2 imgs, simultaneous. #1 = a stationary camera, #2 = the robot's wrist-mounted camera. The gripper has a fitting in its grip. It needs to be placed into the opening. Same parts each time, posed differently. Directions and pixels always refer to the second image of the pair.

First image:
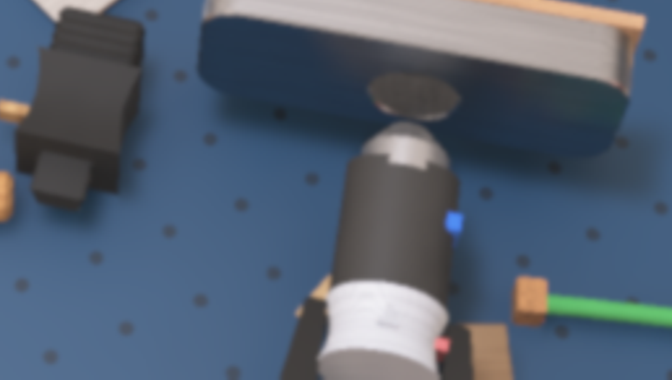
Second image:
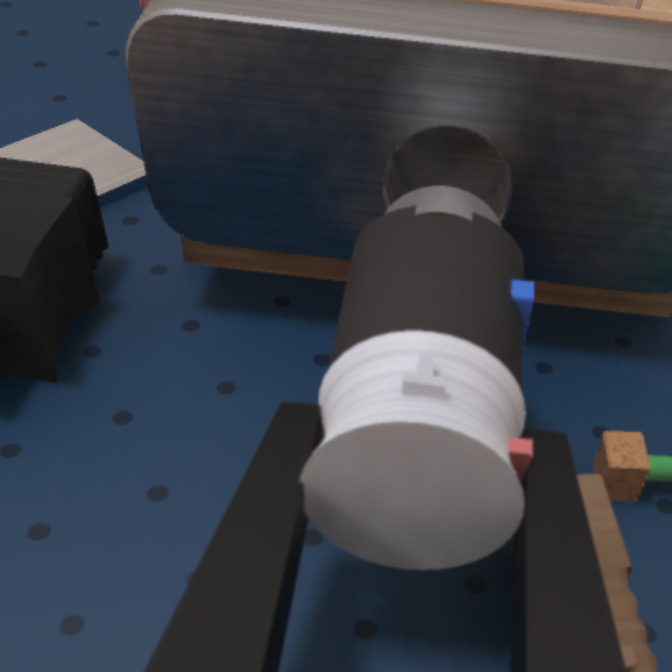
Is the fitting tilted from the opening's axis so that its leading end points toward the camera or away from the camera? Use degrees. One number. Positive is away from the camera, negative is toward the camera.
0
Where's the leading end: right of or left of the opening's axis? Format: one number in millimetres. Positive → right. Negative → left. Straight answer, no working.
0.0
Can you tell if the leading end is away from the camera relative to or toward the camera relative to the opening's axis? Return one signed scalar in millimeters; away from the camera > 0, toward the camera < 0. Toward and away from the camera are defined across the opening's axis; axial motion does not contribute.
0.0
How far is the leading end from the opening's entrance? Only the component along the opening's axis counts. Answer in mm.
11.9 mm

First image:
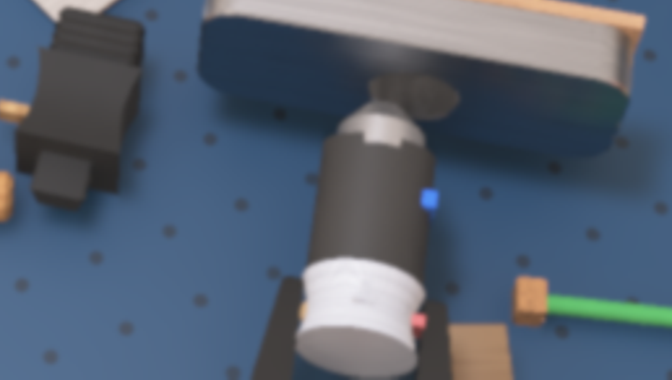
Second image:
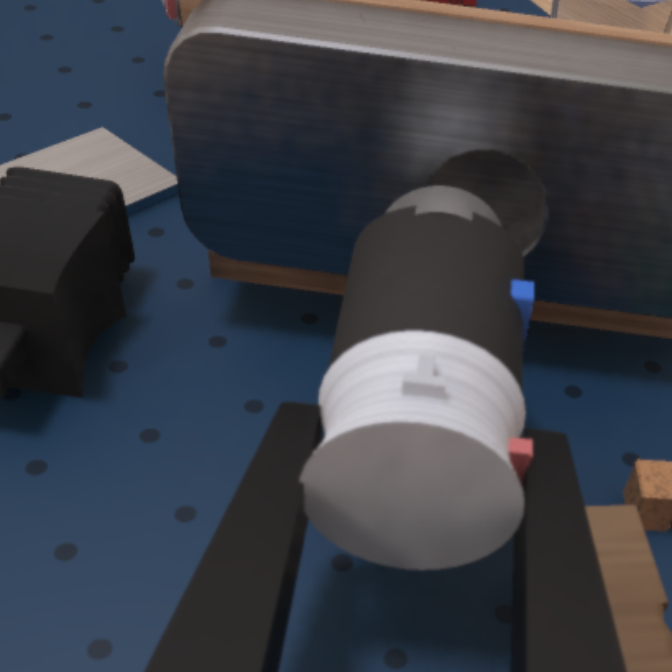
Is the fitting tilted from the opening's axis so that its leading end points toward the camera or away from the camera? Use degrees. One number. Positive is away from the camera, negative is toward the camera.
0
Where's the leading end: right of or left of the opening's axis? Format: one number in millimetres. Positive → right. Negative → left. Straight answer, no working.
-7.9
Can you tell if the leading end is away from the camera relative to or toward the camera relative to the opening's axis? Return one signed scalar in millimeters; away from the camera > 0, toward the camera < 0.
-1.5
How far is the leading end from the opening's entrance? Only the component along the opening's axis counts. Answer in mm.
7.2 mm

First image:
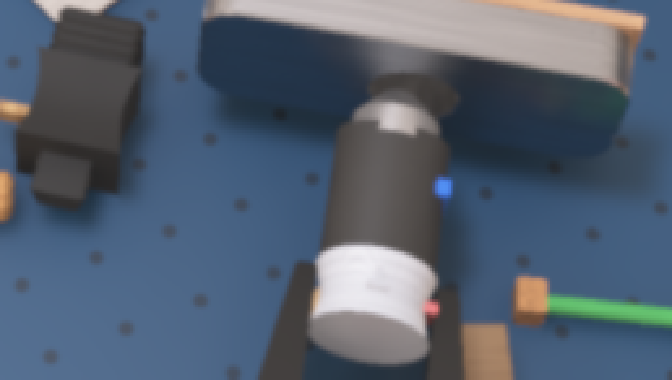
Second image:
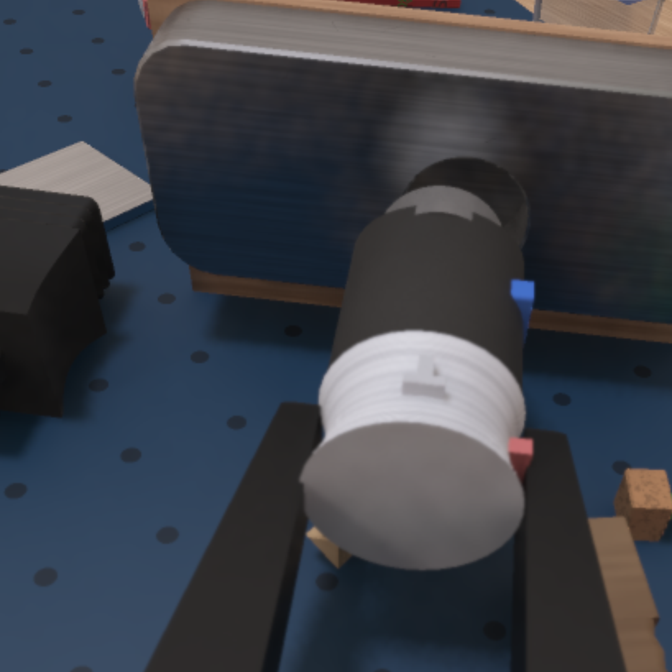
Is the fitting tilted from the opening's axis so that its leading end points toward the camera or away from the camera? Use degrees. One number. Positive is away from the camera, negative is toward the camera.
0
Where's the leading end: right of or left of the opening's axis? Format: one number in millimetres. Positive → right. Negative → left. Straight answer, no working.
-4.1
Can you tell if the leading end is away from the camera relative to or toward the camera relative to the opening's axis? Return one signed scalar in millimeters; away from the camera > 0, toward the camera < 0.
-0.9
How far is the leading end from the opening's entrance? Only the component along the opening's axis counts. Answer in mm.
2.4 mm

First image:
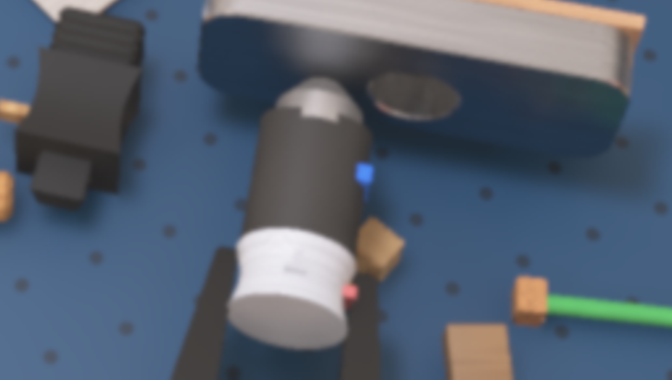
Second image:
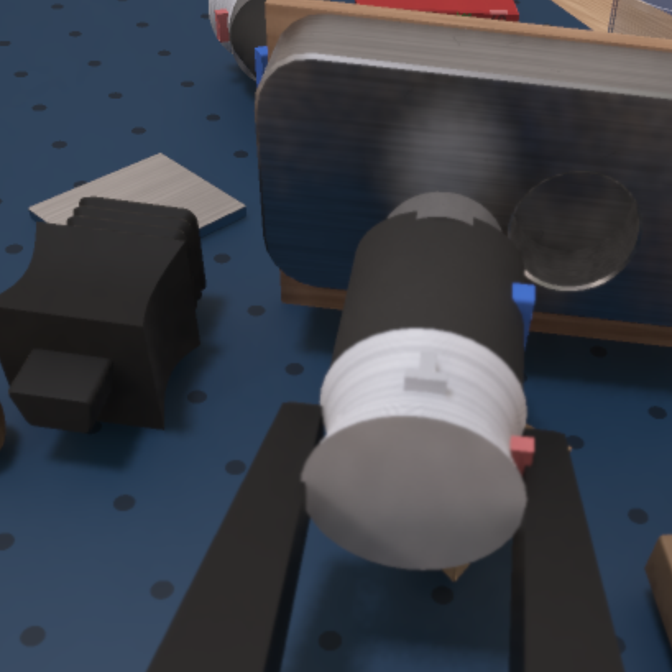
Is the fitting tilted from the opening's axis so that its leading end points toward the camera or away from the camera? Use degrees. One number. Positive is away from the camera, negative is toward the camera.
+1
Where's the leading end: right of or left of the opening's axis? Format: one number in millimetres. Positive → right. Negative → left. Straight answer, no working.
-26.3
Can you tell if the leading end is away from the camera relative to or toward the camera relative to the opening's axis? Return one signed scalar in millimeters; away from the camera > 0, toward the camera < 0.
-2.7
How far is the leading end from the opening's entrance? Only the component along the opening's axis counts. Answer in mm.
2.2 mm

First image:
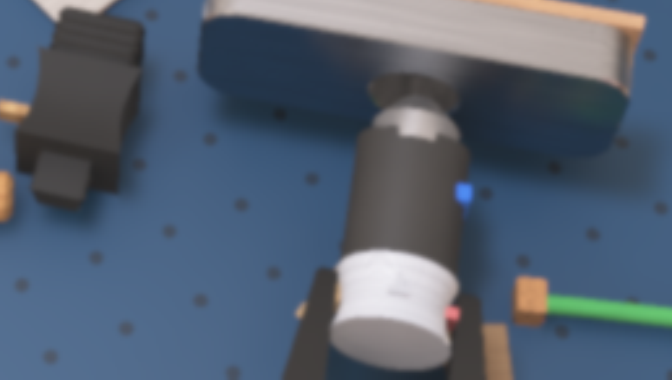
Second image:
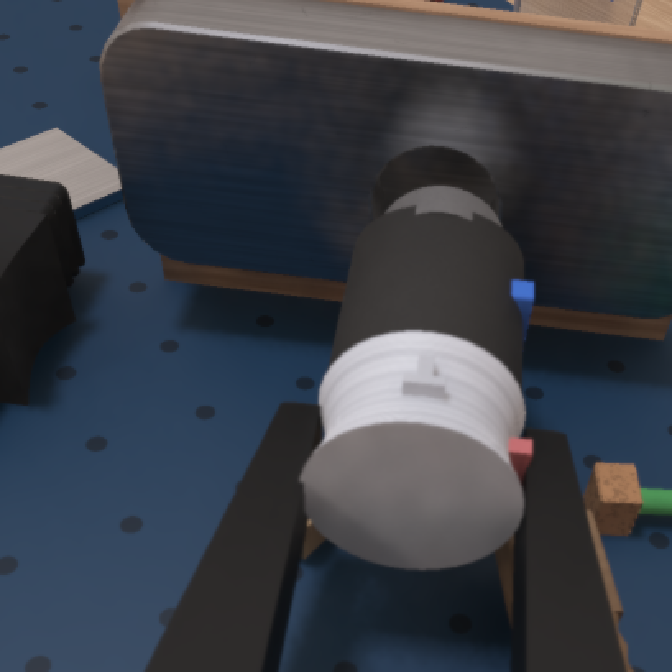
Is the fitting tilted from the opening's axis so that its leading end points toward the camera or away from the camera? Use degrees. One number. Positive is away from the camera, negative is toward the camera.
0
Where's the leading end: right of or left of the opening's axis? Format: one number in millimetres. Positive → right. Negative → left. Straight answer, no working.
+2.0
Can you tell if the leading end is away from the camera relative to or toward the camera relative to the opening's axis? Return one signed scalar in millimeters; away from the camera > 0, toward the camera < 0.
+0.8
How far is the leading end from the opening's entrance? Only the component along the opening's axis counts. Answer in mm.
2.1 mm

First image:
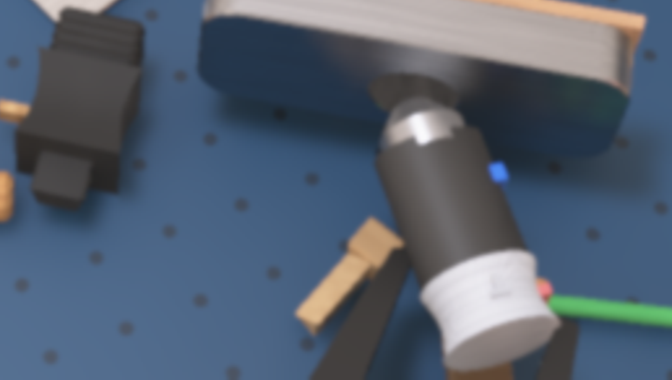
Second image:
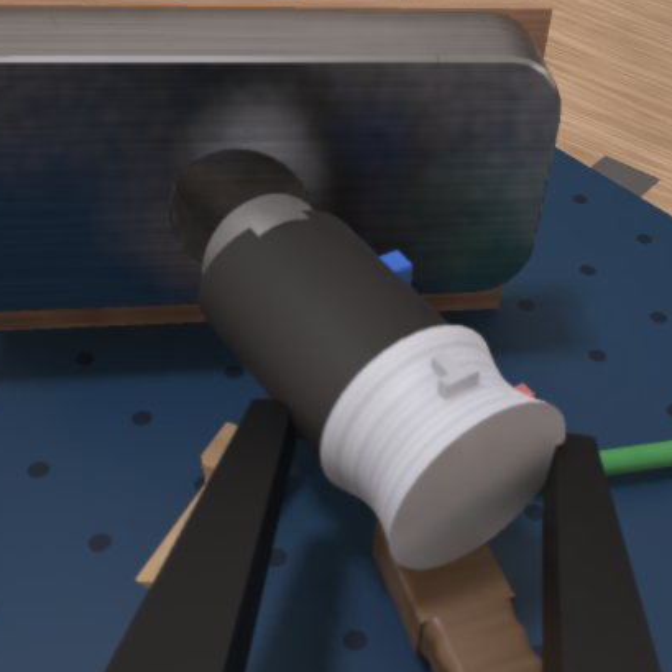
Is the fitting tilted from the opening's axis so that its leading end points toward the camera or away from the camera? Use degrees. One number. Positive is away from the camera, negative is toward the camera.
0
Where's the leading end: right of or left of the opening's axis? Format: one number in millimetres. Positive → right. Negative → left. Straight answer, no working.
-0.3
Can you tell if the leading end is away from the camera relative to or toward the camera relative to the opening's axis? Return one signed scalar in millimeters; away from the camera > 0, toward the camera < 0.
+2.0
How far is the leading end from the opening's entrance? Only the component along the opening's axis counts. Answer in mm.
2.6 mm
